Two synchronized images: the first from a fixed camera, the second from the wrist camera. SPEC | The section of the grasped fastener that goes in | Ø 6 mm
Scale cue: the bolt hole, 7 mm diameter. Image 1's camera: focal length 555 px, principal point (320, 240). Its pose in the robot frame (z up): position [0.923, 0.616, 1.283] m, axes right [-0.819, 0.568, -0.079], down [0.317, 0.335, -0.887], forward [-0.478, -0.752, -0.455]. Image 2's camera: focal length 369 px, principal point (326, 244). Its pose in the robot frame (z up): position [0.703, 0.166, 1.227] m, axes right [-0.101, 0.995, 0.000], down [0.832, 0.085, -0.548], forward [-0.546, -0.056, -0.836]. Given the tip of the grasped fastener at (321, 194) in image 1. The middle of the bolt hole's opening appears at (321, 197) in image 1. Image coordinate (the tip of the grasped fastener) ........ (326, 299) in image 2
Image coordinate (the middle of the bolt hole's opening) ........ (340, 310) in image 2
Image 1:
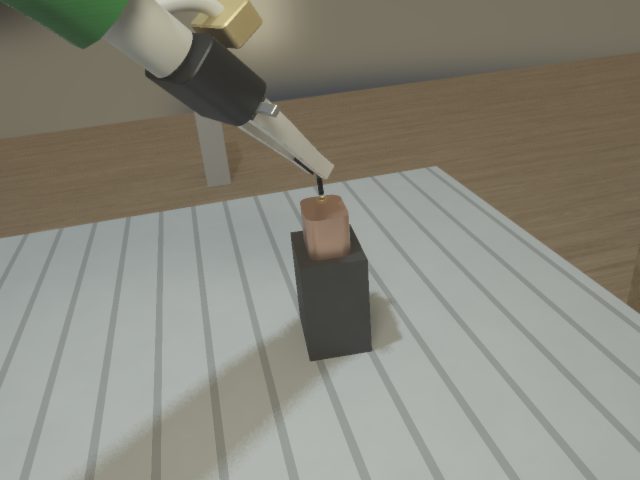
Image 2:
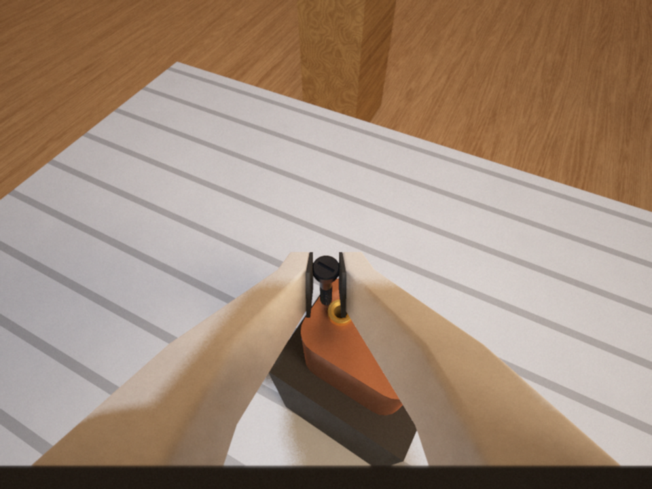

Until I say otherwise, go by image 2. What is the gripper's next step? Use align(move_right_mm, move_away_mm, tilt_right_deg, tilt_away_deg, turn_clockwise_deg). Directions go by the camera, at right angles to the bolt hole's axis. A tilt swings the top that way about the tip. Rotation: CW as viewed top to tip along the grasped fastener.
align(7.6, -5.2, 0, 4, 0)
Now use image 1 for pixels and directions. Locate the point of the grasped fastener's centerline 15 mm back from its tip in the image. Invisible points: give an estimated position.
(319, 181)
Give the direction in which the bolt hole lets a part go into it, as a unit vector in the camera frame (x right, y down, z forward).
[0.08, 0.89, 0.45]
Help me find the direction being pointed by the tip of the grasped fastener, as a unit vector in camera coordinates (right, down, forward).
[0.13, 0.86, 0.49]
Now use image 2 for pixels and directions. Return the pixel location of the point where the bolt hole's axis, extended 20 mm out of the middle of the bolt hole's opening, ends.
(342, 292)
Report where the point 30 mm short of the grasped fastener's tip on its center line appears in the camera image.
(325, 274)
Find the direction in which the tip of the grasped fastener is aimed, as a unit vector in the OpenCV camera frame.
[0.00, 0.49, 0.87]
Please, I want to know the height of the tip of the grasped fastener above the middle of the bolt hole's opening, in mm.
0.3 mm
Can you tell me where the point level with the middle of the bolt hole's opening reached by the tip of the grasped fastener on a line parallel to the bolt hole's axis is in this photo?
(326, 300)
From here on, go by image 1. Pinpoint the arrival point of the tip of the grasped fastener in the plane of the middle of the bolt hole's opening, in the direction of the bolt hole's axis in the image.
(321, 194)
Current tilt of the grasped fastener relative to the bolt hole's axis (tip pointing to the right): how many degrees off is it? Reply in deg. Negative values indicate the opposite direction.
3
